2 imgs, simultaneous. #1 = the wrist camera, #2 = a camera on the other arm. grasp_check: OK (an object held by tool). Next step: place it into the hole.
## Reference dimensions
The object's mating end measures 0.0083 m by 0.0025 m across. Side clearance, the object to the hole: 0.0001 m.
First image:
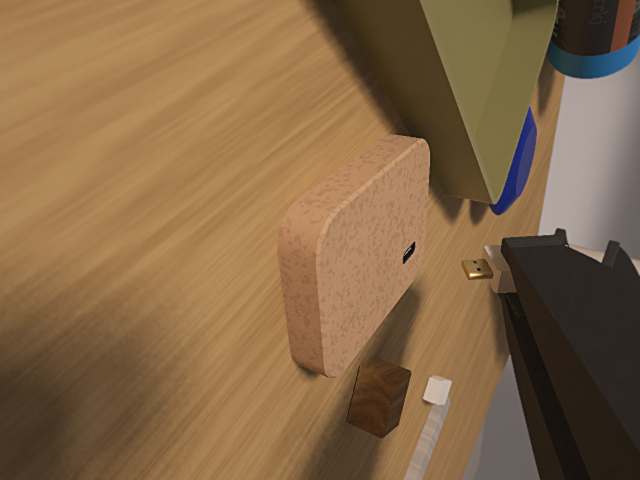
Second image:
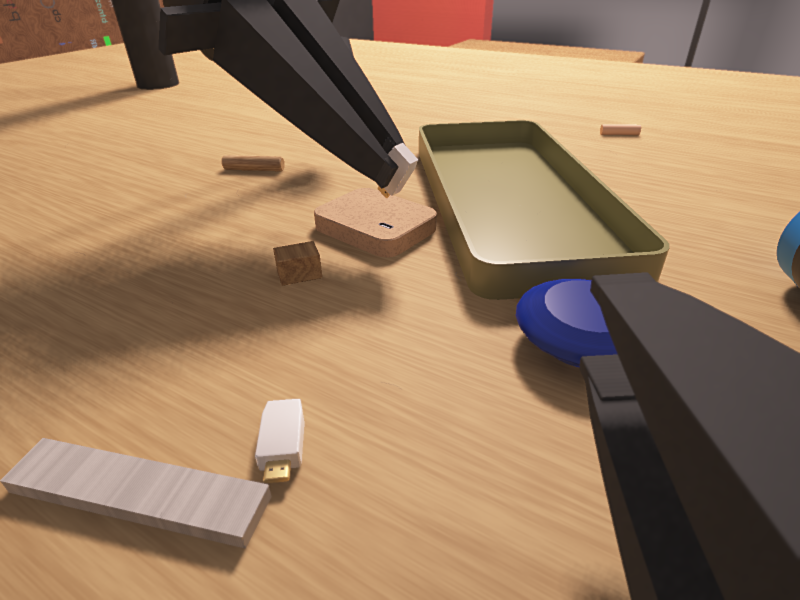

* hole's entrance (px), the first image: [409, 252]
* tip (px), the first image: [465, 269]
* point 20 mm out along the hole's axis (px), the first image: [471, 269]
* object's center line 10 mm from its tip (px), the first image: [499, 268]
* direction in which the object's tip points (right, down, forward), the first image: [-1.00, 0.04, -0.01]
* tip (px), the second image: [382, 192]
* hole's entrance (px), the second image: [386, 225]
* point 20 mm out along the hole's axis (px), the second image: [384, 192]
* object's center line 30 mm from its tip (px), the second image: [404, 155]
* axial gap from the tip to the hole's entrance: 18.8 mm
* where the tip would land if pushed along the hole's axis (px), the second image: [383, 223]
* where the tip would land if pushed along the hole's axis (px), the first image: [405, 253]
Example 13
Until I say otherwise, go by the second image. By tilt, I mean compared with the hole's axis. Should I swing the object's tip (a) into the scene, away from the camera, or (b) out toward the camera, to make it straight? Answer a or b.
b
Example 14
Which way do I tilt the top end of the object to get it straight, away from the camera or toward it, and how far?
Away from the camera, 25 degrees
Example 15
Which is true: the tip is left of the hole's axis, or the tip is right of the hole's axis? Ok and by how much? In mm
left, 1.2 mm
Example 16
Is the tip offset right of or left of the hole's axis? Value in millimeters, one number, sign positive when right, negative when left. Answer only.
-1.2
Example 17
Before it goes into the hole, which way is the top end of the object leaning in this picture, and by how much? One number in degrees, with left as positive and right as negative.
-24°
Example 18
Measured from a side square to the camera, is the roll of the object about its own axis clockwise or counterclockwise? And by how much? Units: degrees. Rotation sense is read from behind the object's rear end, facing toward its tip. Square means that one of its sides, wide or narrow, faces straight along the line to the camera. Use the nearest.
Hard to tell from this view: somewhere between 32° clockwise and 1° clockwise. I'd look again from closer, or from another side.
